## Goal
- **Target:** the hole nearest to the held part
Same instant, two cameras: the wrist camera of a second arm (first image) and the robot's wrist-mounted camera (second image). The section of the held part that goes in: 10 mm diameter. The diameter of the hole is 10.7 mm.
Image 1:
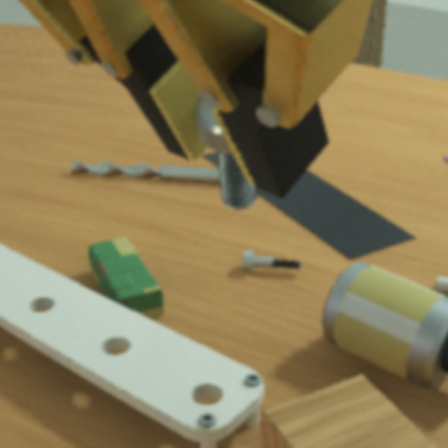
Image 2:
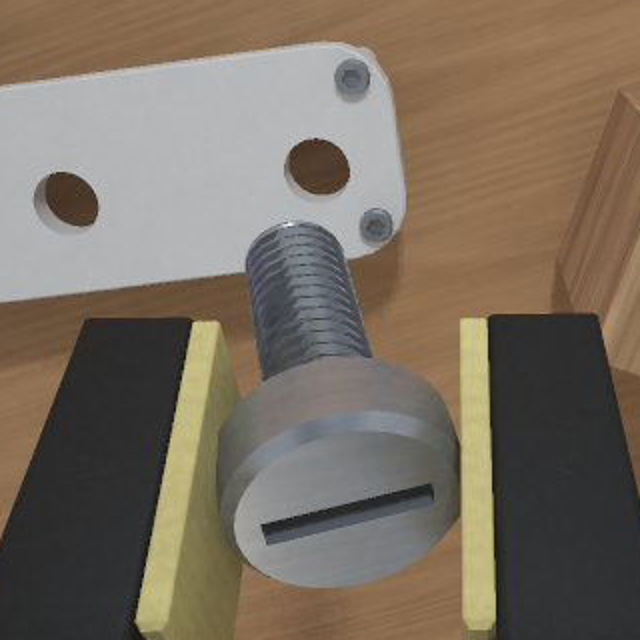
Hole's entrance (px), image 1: (207, 394)
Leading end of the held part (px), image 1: (239, 196)
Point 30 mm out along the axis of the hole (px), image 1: (205, 320)
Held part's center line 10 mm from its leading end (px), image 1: (237, 171)
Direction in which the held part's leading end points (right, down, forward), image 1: [0.00, 0.54, 0.84]
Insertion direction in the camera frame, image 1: [-0.03, 0.82, 0.57]
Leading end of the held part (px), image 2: (294, 261)
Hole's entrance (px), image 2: (316, 171)
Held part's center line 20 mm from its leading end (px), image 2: (323, 396)
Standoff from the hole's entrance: 71 mm
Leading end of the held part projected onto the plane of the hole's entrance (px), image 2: (356, 126)
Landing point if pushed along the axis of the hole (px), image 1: (237, 393)
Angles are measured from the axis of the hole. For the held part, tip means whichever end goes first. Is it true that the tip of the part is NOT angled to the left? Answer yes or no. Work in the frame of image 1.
yes
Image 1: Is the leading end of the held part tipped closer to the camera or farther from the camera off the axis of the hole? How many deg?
22.6° farther
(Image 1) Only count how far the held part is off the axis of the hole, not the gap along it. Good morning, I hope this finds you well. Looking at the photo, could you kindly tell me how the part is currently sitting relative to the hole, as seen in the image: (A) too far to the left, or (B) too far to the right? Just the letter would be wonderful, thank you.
B
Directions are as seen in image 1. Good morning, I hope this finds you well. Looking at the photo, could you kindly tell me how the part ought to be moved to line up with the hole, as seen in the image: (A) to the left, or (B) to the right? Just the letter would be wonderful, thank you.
A
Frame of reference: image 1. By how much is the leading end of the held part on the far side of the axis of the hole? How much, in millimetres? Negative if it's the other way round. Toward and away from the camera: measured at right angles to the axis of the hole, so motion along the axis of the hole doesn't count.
0
